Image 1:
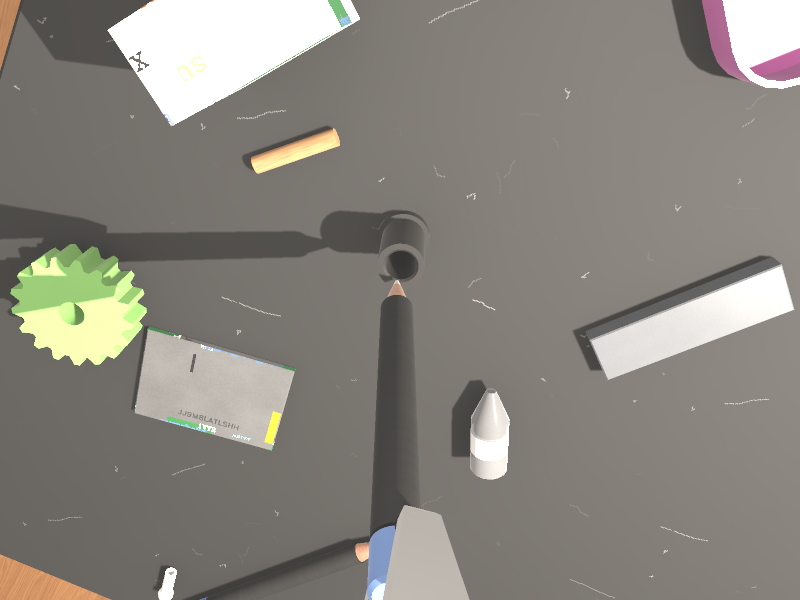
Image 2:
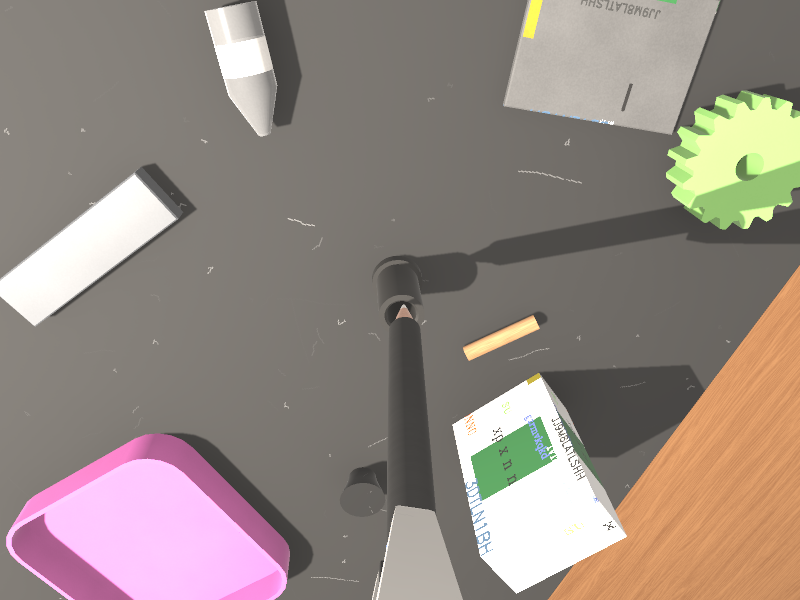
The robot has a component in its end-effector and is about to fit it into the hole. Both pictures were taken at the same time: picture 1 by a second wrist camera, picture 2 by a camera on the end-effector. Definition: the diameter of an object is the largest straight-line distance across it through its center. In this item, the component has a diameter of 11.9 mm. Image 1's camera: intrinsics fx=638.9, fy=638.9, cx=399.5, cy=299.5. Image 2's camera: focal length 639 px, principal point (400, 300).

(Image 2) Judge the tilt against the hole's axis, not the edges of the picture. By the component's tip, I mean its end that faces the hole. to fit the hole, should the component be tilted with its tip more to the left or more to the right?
left
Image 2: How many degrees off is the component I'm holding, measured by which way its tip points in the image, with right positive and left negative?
3°
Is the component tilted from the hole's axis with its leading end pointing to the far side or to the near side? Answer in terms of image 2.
far side
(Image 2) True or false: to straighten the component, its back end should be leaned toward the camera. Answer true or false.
false
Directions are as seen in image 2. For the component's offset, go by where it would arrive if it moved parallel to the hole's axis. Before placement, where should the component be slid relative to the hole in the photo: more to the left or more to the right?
It should be slid more to the left.
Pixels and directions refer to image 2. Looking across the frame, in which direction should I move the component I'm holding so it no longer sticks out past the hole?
To the left.
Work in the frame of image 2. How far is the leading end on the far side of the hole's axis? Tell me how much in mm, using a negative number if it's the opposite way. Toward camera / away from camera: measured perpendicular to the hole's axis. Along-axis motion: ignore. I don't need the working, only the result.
-5.6
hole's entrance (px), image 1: (400, 266)
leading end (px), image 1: (396, 281)
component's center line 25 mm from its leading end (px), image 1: (396, 312)
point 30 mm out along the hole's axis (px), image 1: (397, 299)
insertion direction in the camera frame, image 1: [0.04, -0.44, 0.90]
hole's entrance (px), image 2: (401, 315)
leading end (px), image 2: (403, 305)
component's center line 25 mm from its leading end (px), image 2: (404, 334)
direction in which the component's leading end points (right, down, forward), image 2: [-0.01, -0.42, 0.91]
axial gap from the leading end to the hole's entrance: 2.3 mm
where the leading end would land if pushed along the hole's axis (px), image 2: (403, 303)
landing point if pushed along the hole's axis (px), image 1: (397, 278)
